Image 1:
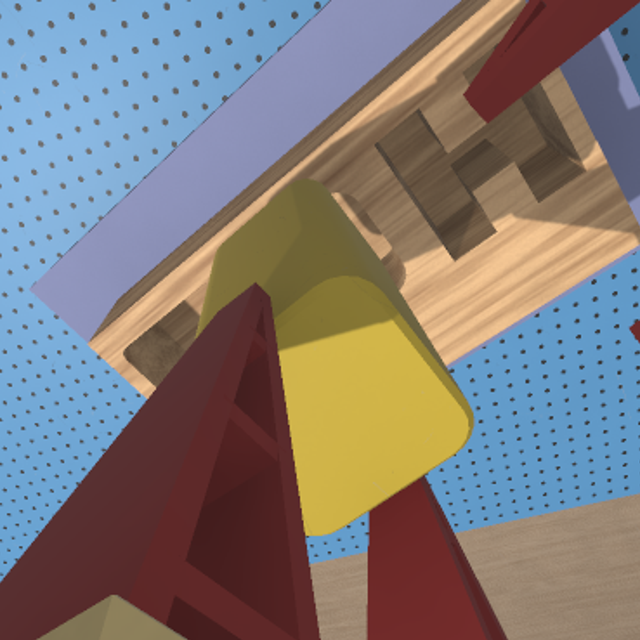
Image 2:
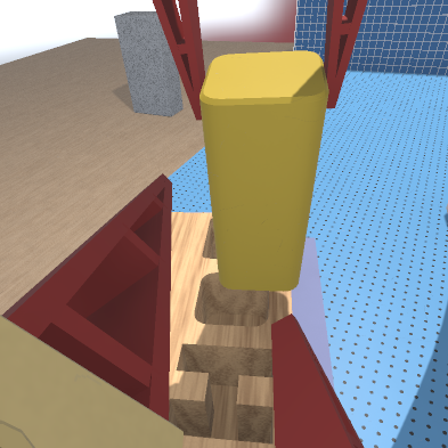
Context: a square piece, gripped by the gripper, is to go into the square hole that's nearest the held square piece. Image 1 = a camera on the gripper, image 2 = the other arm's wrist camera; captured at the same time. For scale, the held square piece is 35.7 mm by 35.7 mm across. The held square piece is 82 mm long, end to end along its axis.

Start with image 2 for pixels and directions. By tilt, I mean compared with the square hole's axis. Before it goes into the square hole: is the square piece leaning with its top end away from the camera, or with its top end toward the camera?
toward

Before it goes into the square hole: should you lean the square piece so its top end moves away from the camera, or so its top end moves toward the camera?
away

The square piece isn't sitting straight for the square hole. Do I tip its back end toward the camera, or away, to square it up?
Away

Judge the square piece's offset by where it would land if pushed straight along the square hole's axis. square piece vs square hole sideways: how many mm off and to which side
13.2 mm, right

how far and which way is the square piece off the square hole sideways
13.2 mm right
